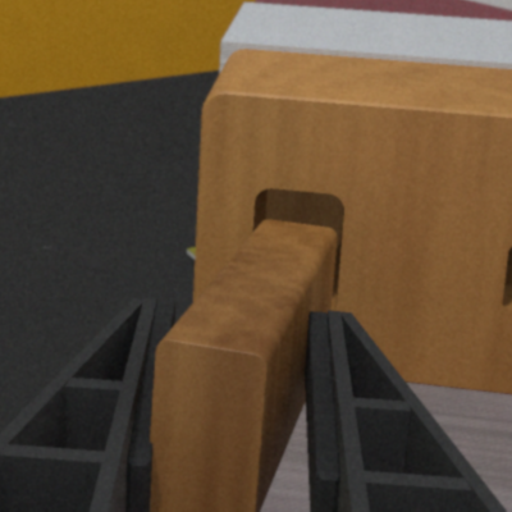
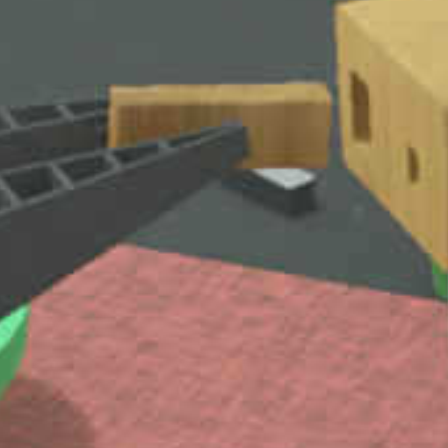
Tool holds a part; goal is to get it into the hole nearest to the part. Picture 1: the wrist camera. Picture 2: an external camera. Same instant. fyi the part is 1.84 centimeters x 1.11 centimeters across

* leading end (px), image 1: (293,286)
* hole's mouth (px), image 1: (295,255)
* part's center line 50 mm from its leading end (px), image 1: (207,433)
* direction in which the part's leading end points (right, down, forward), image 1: [0.26, -0.09, 0.96]
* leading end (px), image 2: (324,125)
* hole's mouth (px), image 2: (360,115)
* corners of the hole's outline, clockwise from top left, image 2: (349,66), (368,86), (372,164), (353,143)
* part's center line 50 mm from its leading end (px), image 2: (116,130)
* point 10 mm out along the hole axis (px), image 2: (322,123)
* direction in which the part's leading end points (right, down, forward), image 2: [0.95, -0.02, 0.30]
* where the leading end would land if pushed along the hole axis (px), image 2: (361,117)
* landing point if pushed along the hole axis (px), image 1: (297,259)
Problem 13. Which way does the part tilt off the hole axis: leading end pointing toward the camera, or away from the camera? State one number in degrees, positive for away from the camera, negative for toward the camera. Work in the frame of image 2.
-3
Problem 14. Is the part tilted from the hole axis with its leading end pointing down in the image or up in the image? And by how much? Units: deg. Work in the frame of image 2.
down, 9°
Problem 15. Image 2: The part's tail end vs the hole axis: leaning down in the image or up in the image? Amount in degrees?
up, 9°
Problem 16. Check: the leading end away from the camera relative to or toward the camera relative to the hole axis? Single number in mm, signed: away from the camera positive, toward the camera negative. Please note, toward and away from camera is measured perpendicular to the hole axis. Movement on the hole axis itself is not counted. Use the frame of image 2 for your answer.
-0.1
